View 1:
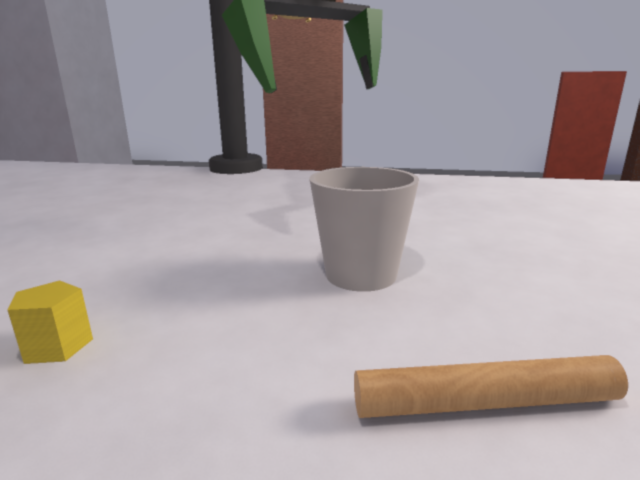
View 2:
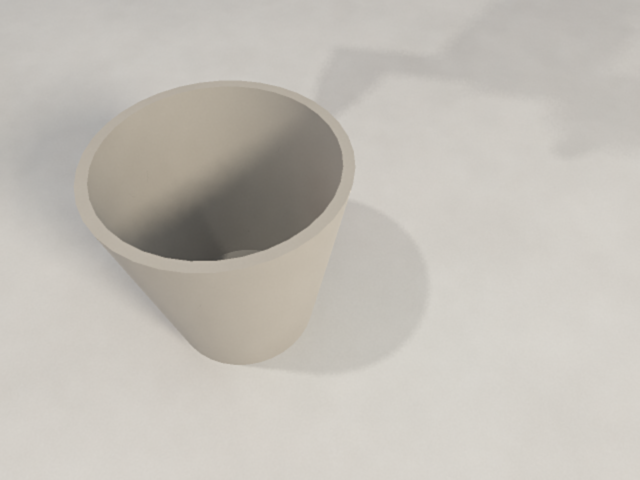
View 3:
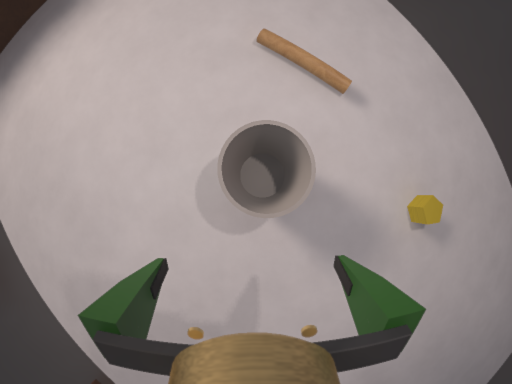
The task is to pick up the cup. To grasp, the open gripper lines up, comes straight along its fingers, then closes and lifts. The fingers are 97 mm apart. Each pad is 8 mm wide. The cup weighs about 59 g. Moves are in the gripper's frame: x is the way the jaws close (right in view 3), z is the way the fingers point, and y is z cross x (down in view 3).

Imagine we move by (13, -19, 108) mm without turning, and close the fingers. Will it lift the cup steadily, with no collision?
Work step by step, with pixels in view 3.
Open fingertips: (212, 178) and (314, 177)
Their height above the table: 42 mm
Way in: clear.
The fingers overlap it by 40 mm from their tips.
Width at the pads: 73 mm
Once gripped, the pads press on it about 10° from head-on.
Weight: about 59 g
Center of mass: (264, 172)
The pads can hold that.
Answer: Yes.
